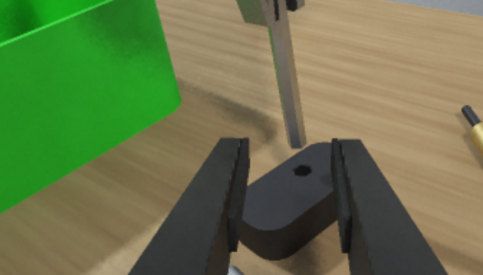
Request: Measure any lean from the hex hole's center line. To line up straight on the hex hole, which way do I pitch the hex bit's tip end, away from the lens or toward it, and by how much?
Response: Toward the lens, 2°
